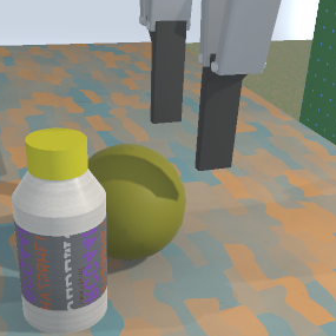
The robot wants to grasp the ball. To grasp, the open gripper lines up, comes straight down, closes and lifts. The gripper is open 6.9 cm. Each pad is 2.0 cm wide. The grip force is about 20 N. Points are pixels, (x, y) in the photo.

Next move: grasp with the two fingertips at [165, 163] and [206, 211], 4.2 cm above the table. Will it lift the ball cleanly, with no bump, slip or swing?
No
